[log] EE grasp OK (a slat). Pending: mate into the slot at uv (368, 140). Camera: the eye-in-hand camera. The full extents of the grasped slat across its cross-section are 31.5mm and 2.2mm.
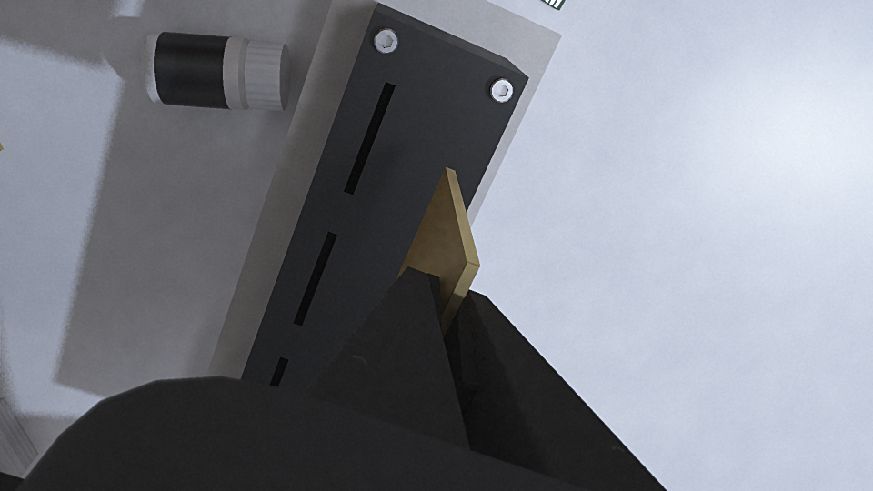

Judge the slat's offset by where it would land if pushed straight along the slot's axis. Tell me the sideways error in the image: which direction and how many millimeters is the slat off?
Right, 13.7 mm
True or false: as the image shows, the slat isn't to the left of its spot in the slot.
True
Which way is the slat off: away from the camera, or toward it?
away
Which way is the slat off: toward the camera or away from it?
Away from the camera, 11.2 mm.
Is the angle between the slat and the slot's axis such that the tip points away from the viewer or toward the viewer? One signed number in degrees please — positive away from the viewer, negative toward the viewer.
0.0
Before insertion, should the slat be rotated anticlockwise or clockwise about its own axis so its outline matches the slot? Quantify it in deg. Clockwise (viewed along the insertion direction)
0.0°
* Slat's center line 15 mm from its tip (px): (424, 259)
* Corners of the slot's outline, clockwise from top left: (385, 81), (395, 85), (353, 195), (343, 191)
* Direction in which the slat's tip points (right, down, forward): [-0.04, -0.40, 0.92]
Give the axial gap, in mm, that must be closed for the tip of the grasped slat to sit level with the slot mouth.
Can't tell exactly from nearly end-on: probably 26 to 44 mm. A side view would help.
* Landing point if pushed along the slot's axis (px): (418, 182)
